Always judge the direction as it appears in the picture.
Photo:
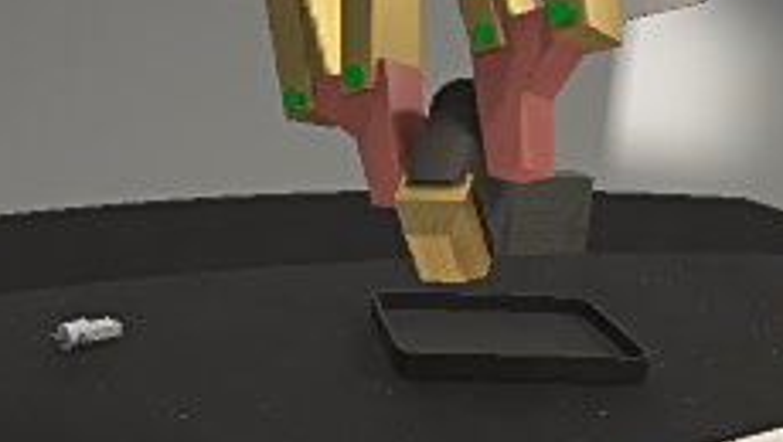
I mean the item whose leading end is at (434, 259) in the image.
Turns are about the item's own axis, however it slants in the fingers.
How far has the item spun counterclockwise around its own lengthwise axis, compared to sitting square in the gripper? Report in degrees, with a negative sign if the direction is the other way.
-17
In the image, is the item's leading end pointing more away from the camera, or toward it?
Toward
